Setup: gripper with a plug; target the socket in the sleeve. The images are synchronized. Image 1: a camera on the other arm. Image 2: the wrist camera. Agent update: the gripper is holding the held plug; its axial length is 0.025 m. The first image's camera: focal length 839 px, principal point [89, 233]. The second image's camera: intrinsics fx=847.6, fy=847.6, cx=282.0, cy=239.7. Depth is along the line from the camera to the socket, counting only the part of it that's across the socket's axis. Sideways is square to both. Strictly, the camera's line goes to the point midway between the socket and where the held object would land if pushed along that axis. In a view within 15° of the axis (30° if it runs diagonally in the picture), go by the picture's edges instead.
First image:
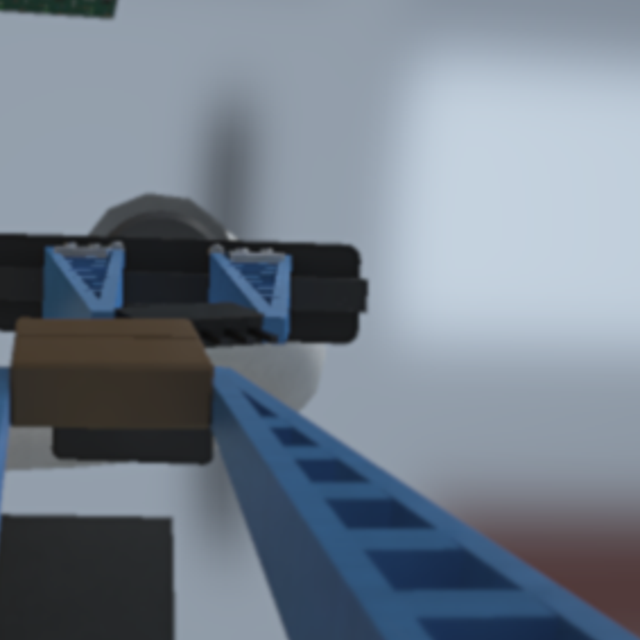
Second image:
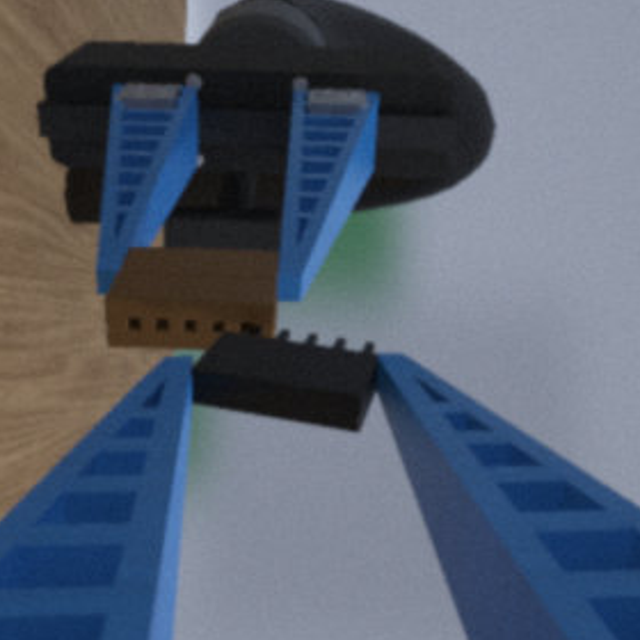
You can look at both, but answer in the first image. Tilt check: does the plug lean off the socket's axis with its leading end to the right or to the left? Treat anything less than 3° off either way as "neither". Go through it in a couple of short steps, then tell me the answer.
Leading end at [224, 343]
20 mm back along its center line: [182, 323]
If it were straight, that would be at [205, 312]
The difference has a component of 25.7 px to the left
At about 4.89 px/mm, that's 25.7 / 4.89 = 5.3 mm
Its back end leans asin(5.3 / 20) = 15° that way, so its leading end points to the right
So: Right

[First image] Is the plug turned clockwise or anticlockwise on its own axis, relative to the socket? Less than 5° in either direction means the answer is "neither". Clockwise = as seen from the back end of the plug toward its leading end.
neither

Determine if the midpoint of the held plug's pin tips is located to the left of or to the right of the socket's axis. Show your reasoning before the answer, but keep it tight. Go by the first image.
Leading end at [224, 343], socket at [103, 346]
Gap along the axis ≈ 3.1 mm
Pushed straight in, it lands at [228, 348]
Its miss has a component of 115.0 px to the right
Scale that way ≈ 5.63 px/mm
Offset = 115.0 / 5.63 = 20.4 mm
So: Right

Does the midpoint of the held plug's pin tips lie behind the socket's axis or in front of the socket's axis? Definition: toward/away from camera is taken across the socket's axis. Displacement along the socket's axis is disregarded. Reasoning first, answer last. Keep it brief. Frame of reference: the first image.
Leading end at [224, 343], socket at [103, 346]
Gap along the axis ≈ 3.1 mm
Pushed straight in, it lands at [228, 348]
Its miss has a component of 48.5 px away from the viewer
Scale that way ≈ 5.36 px/mm
Offset = 48.5 / 5.36 = 9.0 mm
So: Behind
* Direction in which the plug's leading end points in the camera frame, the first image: [0.28, 0.08, -0.96]
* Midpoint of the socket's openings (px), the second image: [189, 326]
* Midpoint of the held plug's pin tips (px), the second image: [313, 337]
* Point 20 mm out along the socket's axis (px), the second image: [172, 386]
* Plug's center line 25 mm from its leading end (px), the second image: [273, 400]
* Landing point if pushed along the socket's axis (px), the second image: [313, 329]

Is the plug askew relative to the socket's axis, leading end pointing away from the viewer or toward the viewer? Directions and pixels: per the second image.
Away

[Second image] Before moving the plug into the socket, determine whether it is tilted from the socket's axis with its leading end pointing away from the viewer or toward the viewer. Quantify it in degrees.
Away, 4°
